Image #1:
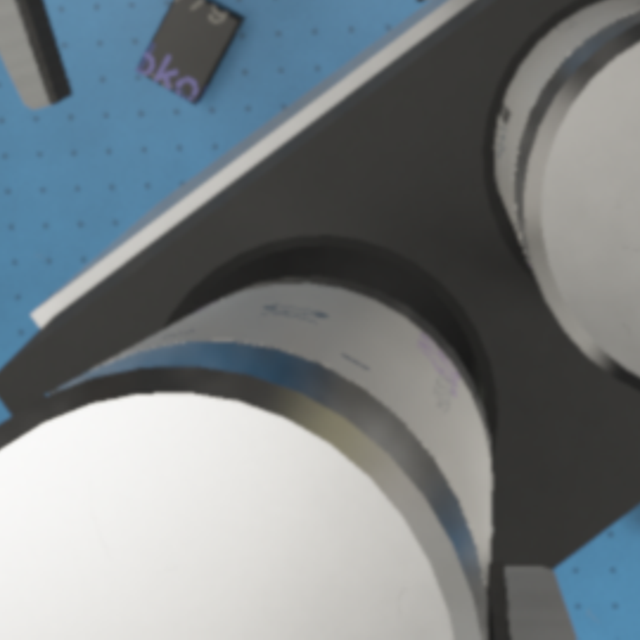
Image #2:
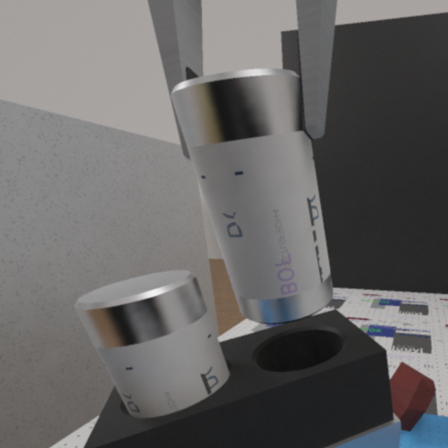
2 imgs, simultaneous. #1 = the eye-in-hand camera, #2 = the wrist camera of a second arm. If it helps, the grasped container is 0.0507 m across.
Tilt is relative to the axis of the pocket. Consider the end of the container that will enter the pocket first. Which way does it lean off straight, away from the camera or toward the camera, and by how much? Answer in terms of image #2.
Away from the camera, 7°

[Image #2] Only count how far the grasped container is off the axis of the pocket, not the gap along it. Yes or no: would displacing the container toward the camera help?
No

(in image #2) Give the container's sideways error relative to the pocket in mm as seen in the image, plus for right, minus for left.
-0.6 mm

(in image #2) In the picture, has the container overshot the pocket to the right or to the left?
It has overshot to the left.
